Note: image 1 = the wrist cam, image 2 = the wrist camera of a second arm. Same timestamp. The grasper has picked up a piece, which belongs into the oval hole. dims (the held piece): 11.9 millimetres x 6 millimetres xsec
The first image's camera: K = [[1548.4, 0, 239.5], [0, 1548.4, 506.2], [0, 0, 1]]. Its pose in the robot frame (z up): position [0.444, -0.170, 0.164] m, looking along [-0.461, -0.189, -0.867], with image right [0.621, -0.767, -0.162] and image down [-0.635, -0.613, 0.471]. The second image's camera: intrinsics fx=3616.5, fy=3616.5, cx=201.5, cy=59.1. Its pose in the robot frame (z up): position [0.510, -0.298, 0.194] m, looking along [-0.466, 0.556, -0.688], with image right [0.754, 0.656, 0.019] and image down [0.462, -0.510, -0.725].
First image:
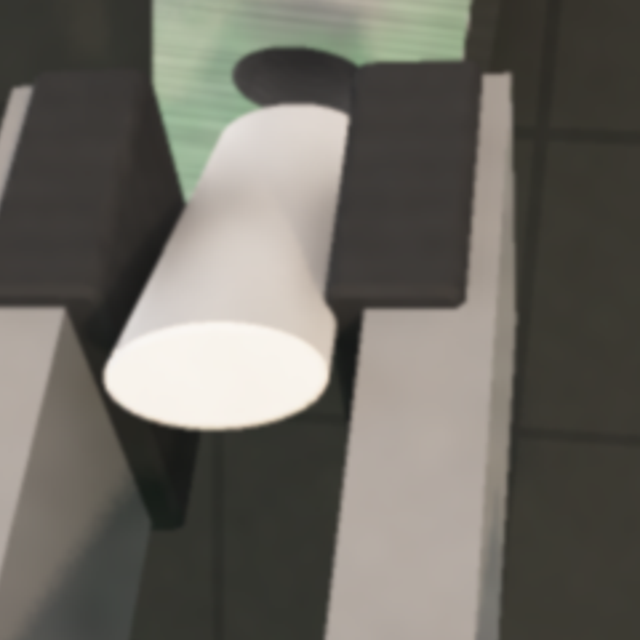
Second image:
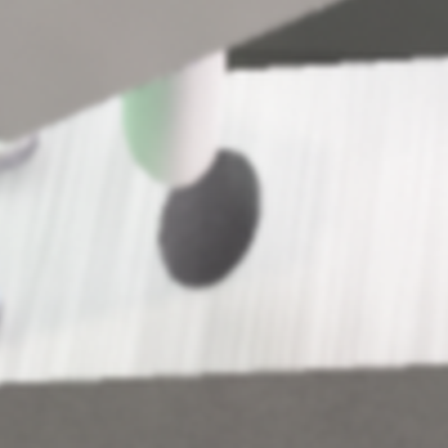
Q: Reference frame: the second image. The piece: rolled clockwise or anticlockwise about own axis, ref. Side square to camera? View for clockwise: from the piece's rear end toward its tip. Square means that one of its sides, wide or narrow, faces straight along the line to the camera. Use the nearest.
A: Anticlockwise

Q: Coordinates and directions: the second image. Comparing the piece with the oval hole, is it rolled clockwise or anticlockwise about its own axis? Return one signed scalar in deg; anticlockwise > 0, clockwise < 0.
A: 9

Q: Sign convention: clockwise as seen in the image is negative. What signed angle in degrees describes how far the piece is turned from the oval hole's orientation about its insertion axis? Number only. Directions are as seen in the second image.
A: 9

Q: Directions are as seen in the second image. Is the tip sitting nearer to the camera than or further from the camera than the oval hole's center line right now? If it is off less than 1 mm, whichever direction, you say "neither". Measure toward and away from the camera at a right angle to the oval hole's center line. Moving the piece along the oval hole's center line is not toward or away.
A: neither

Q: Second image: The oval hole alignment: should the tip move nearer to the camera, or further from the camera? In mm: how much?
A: Further, 0.3 mm

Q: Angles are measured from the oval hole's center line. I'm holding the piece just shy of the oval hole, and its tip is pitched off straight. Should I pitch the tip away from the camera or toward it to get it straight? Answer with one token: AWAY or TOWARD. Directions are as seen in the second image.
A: TOWARD

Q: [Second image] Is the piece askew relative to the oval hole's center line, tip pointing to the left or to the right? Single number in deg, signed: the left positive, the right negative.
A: 12

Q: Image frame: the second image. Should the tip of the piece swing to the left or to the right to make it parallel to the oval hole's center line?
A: Right
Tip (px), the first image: (292,141)
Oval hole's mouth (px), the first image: (303,83)
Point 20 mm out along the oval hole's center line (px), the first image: (264,200)
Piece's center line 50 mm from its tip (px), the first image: (216,374)
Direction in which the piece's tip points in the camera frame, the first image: [0.11, -0.46, 0.88]
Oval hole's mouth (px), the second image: (210,217)
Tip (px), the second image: (170,116)
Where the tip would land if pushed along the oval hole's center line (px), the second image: (200,223)
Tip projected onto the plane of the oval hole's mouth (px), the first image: (308,90)
